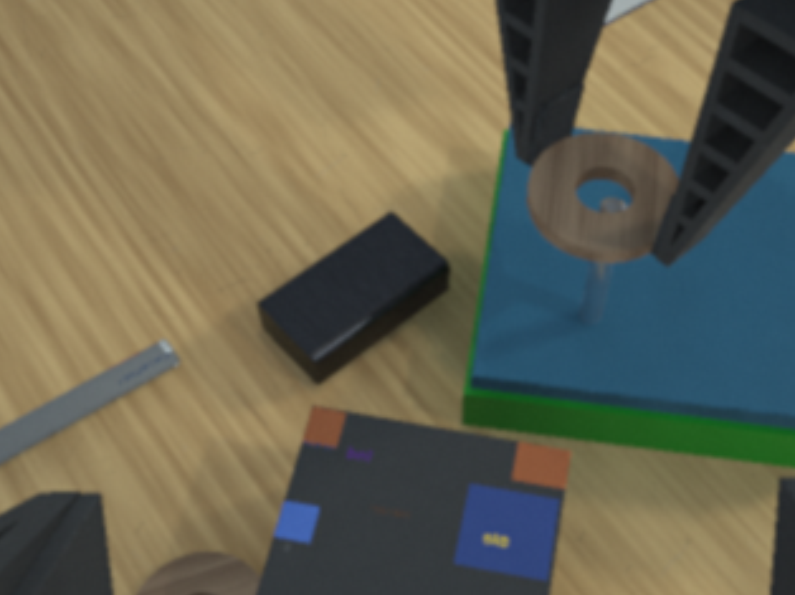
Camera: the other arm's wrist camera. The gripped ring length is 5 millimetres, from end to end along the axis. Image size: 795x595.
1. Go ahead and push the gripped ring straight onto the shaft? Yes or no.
Yes. It's lined up and straight, so push it straight on.
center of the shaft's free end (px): (613, 204)
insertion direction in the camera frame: [-0.02, 0.55, 0.84]
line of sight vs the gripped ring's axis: 40°
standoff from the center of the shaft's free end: 2.1 mm
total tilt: 0°
